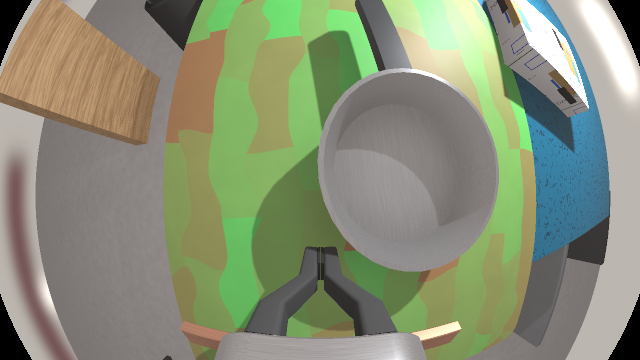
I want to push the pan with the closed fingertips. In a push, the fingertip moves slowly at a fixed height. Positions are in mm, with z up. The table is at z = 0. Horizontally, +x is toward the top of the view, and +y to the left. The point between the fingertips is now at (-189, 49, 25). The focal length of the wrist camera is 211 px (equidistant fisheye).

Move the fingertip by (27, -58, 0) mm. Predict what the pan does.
It slides, and turns counterclockwise by about 20° (seen from above).
